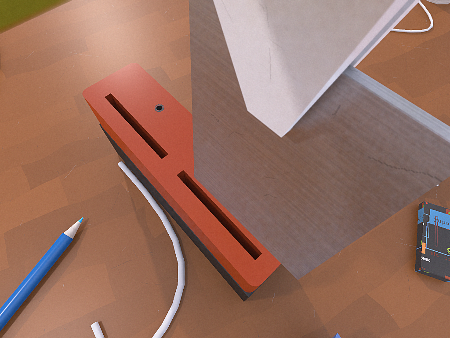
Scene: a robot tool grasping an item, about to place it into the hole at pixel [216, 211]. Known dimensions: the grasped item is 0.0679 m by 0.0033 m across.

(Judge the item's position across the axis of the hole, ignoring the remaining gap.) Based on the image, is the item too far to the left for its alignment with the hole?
No
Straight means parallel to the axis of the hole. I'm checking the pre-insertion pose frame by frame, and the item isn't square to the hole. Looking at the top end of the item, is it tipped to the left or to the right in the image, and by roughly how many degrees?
To the right, about 4°
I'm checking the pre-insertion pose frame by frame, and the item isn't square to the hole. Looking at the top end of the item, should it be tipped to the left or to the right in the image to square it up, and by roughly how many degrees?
To the left, about 4°
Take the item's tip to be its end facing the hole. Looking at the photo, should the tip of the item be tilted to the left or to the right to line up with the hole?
To the right.
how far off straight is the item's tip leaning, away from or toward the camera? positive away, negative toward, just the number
-4°
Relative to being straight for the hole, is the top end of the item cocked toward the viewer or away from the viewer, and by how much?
Away from the viewer, 4°
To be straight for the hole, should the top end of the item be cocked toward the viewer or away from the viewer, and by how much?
Toward the viewer, 4°
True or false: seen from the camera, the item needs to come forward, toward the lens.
False
